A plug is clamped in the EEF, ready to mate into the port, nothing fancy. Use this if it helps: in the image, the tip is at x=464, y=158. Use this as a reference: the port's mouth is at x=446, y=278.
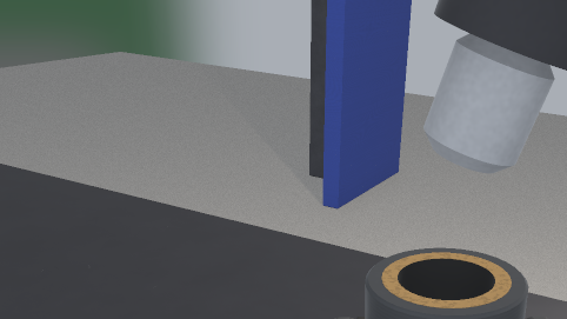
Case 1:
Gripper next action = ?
Tilt the plug's tail end 19.0° left, pivoting on its tip. Move the plug 1 mm left and 2 mm closer to the camera. Then guide it straight in.
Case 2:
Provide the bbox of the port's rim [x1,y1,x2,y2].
[397, 258, 495, 300]
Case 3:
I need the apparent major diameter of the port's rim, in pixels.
98
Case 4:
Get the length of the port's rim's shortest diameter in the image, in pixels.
42
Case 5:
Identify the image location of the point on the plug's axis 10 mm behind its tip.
x=497, y=78
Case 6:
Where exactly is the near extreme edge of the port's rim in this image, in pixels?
x=444, y=300
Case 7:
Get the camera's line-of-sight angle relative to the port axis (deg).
64.7
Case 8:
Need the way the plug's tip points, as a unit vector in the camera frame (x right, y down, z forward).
[-0.32, 0.82, 0.48]
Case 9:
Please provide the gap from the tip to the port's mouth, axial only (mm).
15
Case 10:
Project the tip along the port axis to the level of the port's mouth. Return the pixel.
x=456, y=271
